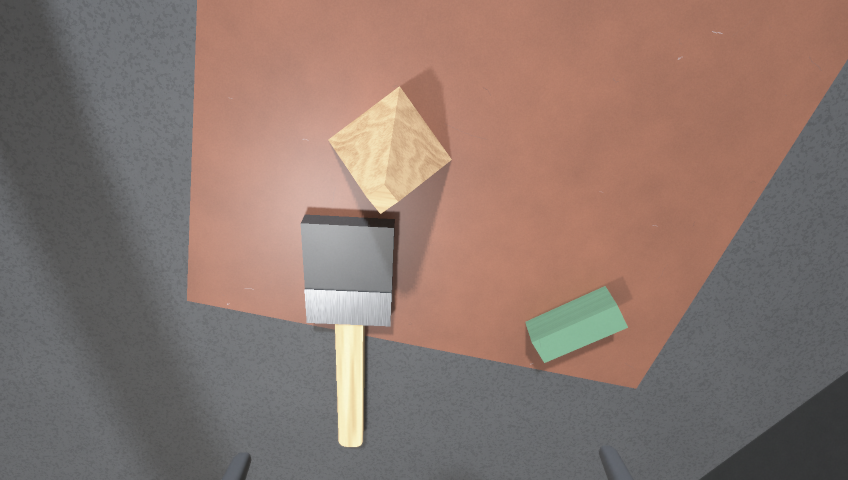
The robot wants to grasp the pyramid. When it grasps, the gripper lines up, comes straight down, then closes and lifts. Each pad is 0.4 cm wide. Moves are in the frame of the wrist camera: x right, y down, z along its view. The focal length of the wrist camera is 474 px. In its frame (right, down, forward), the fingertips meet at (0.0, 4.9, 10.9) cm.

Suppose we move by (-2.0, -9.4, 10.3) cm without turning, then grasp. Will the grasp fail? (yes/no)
yes
